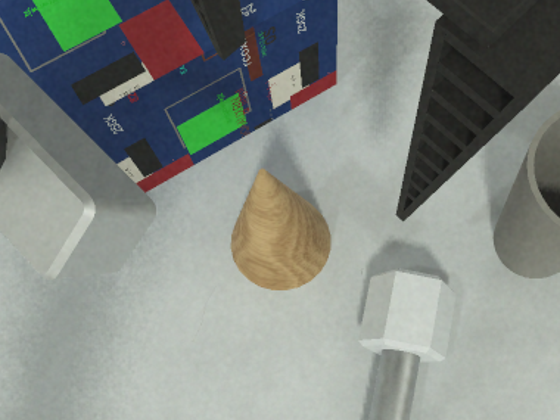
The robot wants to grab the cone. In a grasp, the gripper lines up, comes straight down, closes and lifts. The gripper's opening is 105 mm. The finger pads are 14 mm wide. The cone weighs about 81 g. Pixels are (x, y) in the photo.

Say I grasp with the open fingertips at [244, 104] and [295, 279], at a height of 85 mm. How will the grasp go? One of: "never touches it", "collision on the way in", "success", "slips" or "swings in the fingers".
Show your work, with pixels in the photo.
Way in: clear.
The fingers overlap it by 20 mm from their tips.
Width at the pads: 15 mm
Once gripped, the pads press on it about 15° from head-on.
Weight: about 81 g
Center of mass: [277, 227], 1 mm horizontally from the middle of where it's gripped
The pads can hold that.
Answer: success
